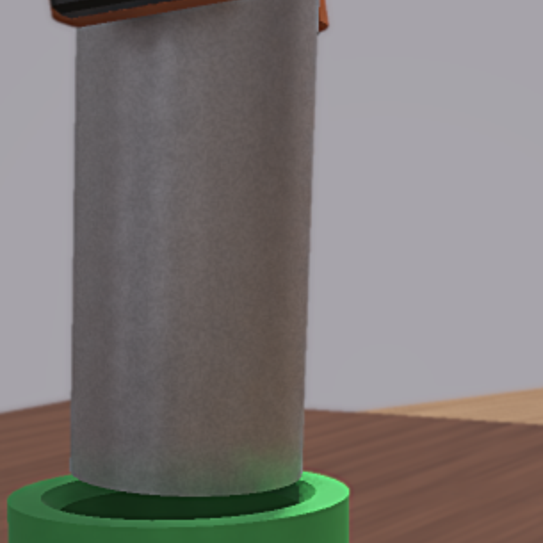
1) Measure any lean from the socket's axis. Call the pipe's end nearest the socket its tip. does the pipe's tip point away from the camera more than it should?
yes

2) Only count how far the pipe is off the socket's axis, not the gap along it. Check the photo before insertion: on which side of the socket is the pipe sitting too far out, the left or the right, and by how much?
The right, 1 mm

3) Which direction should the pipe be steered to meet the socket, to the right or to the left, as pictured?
It should be steered to the left.

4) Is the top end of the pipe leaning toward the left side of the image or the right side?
Right side

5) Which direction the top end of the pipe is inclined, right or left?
It is inclined to the right.

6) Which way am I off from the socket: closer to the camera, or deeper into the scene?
Deeper into the scene.

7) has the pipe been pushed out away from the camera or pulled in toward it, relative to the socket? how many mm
pushed out away from the camera, 4 mm

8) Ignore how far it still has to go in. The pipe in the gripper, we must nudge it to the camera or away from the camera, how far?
To the camera, 4 mm.
